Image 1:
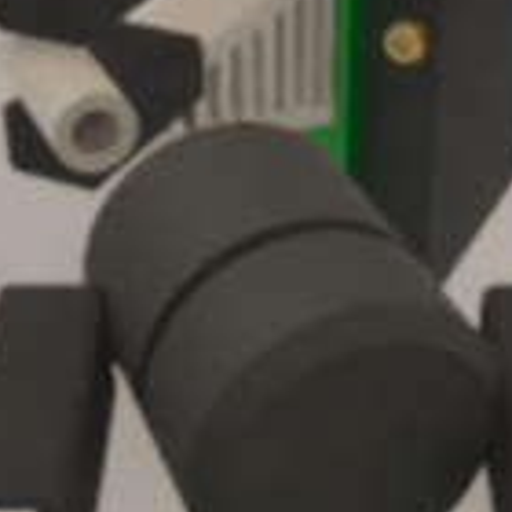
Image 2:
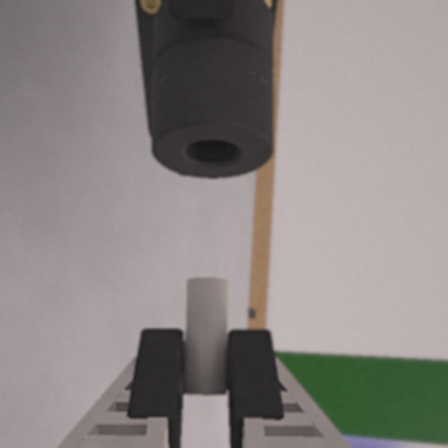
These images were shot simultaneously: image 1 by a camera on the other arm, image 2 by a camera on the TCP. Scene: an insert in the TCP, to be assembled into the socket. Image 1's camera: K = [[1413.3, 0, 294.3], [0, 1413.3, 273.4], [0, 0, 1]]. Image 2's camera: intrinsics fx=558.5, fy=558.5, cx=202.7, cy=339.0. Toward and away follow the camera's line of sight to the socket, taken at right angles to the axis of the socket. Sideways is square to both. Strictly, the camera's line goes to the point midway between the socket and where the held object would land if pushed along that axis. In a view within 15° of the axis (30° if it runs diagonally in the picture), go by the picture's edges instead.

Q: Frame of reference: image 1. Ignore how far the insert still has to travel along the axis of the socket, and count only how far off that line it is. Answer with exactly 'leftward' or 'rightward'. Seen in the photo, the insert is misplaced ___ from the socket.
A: leftward
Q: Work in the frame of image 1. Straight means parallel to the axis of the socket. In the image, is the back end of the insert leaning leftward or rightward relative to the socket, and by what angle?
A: Leftward, 3°
